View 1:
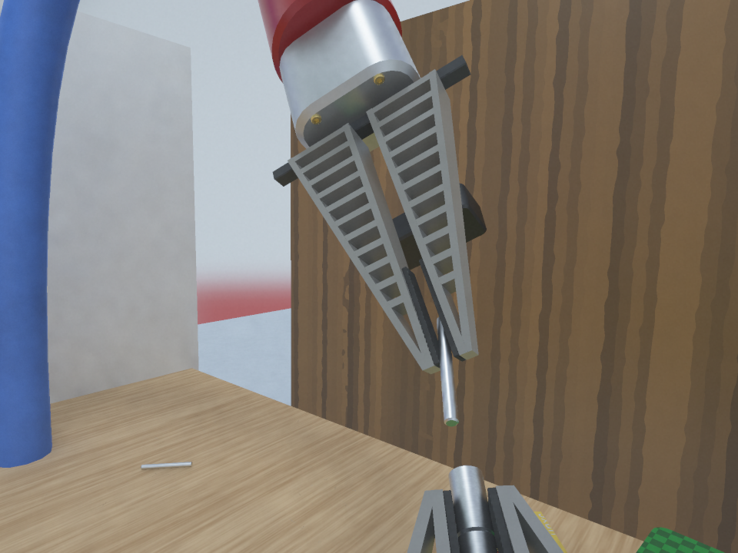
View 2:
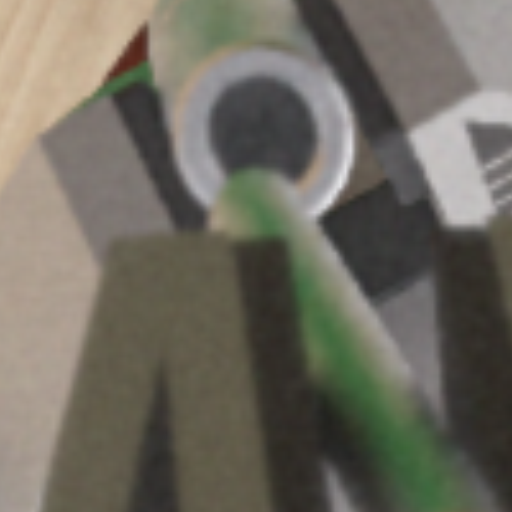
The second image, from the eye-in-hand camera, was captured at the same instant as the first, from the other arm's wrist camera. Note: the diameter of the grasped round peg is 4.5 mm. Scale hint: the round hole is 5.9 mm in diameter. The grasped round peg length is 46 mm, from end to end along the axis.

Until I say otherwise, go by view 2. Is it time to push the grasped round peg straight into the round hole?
No. Swing the grasped round peg's tail end 3° left, pivoting on its leading end. Shift the grasped round peg 2.0 mm right. Then guide it straight in.
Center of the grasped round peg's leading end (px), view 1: [451, 423]
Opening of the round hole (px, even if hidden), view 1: [465, 473]
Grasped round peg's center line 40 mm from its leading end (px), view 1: [443, 331]
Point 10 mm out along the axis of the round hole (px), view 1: [460, 442]
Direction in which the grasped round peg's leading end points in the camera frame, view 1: [-0.06, 0.63, -0.78]
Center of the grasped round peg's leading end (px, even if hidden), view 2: [256, 217]
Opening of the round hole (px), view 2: [263, 136]
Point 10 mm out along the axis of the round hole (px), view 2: [282, 185]
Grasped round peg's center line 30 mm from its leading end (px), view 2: [376, 428]
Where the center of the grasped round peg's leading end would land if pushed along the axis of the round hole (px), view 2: [225, 128]
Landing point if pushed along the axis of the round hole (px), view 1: [459, 476]
